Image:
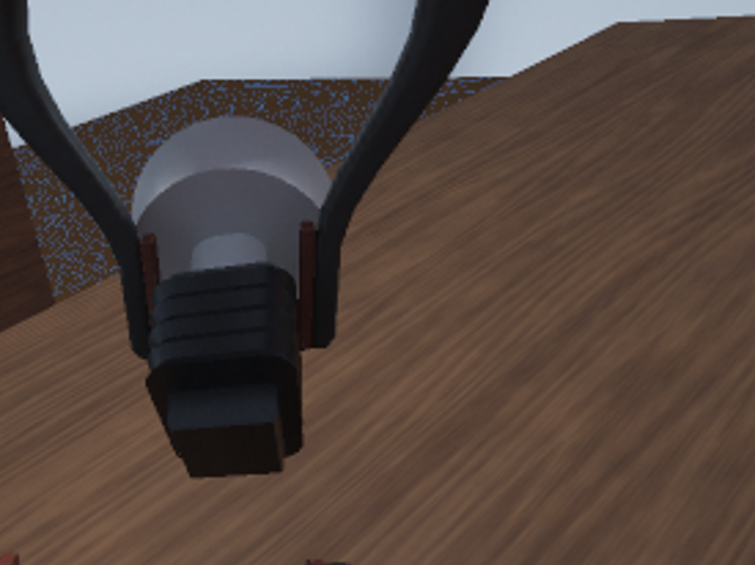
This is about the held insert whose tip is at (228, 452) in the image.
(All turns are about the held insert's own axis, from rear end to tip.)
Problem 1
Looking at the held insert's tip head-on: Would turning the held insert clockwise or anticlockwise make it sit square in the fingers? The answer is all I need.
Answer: clockwise
